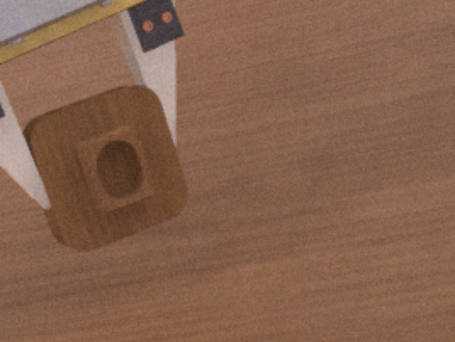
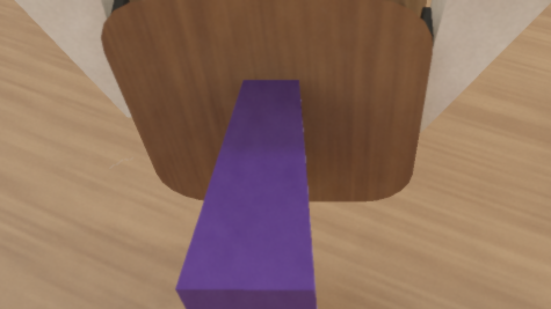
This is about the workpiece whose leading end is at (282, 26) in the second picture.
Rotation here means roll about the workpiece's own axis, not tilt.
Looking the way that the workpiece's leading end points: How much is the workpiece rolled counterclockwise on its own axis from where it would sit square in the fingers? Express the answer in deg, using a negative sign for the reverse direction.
5
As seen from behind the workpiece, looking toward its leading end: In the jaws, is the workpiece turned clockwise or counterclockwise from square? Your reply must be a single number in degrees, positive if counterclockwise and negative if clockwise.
5
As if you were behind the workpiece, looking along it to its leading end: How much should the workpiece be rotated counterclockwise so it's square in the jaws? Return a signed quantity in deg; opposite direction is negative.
-5
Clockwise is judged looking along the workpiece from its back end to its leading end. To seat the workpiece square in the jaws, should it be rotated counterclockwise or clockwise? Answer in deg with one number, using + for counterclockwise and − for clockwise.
-5
